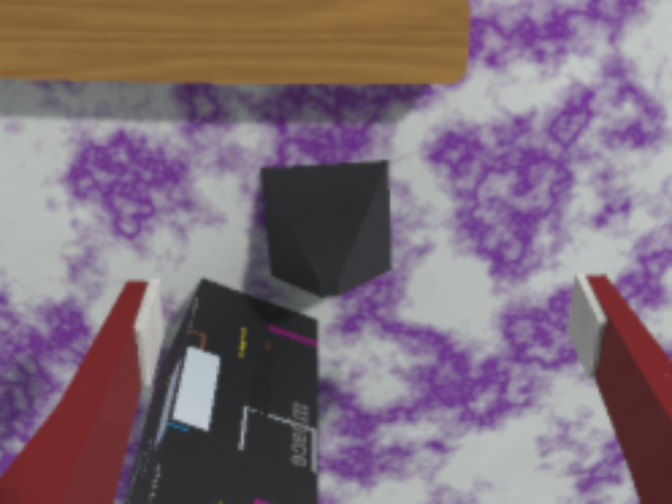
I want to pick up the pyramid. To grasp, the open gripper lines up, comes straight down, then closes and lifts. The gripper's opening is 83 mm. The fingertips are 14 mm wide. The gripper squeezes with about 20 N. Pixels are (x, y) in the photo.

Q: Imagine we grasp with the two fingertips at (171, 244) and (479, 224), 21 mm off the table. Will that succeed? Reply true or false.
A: true
